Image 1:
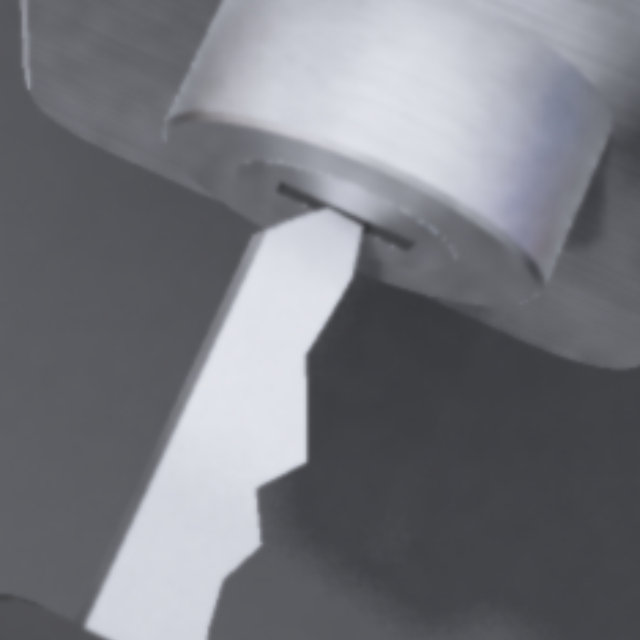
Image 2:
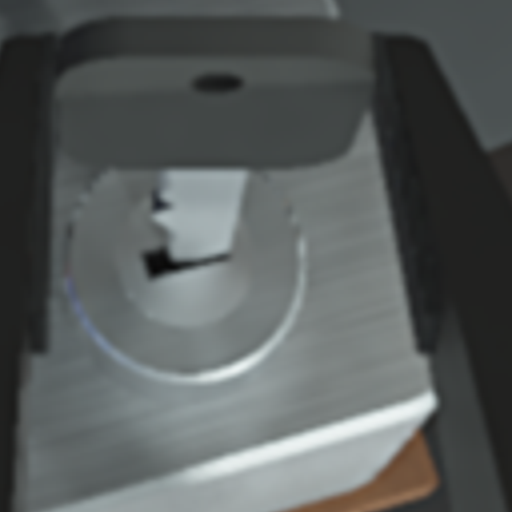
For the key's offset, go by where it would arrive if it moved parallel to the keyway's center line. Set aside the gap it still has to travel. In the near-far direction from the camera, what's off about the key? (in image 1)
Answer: It's too far from the camera.

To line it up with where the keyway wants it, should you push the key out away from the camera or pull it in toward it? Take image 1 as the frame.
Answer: Pull in

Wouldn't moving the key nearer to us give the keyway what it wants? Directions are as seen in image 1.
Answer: Yes
